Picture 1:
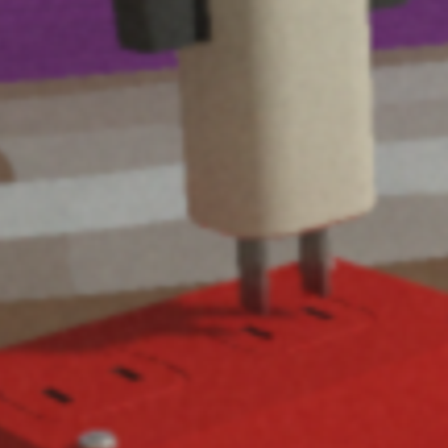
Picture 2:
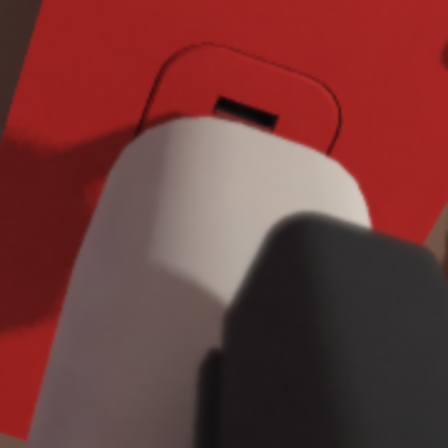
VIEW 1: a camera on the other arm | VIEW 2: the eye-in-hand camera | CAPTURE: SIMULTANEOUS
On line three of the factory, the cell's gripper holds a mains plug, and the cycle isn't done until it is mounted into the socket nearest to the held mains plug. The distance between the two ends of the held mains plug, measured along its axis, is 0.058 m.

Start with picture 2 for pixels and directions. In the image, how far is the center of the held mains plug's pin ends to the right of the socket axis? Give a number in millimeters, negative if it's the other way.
-1
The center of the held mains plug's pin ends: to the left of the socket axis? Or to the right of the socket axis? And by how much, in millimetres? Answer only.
1 mm left
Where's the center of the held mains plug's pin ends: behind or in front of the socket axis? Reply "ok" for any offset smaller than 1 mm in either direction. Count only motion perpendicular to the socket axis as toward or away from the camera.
ok
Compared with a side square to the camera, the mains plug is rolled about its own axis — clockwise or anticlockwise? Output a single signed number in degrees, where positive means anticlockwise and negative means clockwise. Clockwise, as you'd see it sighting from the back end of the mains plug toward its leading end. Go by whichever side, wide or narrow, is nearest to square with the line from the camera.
-18
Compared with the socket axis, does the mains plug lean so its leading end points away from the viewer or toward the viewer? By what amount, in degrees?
0 deg
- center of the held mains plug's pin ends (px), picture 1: (285, 304)
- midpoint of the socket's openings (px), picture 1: (287, 322)
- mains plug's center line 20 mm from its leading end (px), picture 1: (280, 187)
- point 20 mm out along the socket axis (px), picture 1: (282, 205)
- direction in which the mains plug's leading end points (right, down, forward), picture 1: [0.05, 0.97, 0.23]
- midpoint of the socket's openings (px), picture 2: (225, 160)
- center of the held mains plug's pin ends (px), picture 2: (219, 170)
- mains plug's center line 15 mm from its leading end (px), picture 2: (215, 252)
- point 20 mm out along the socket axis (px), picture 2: (220, 269)
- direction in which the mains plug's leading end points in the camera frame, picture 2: [0.00, -0.34, 0.94]
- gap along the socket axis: 3 mm
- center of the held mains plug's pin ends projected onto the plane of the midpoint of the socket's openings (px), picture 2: (220, 157)
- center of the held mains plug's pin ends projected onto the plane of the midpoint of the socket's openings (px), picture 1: (286, 321)
